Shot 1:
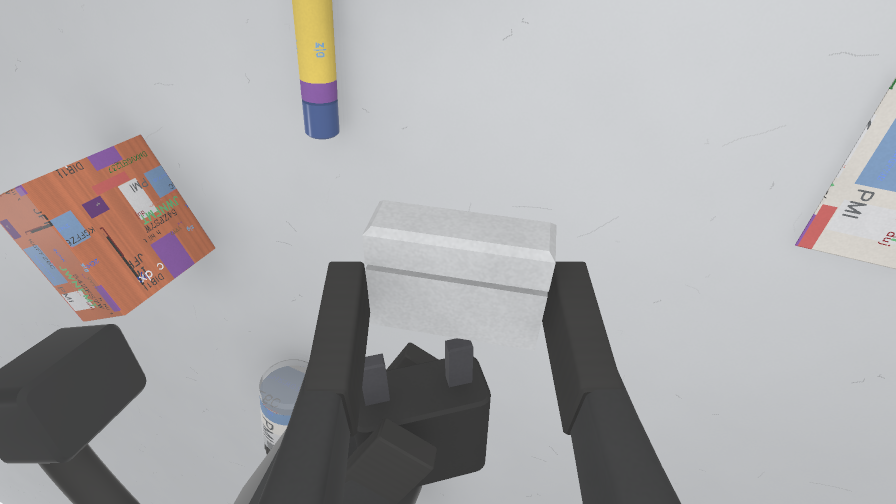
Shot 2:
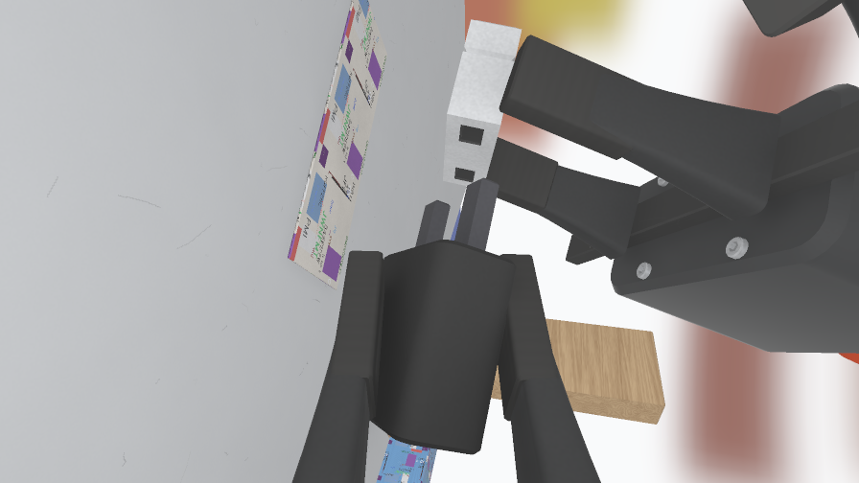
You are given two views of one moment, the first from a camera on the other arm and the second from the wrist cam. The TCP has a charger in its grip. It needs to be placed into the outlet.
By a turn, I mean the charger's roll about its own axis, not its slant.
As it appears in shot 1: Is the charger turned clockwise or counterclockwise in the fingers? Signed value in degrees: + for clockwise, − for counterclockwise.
-22

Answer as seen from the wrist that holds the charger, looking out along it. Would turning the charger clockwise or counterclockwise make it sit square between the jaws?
counterclockwise
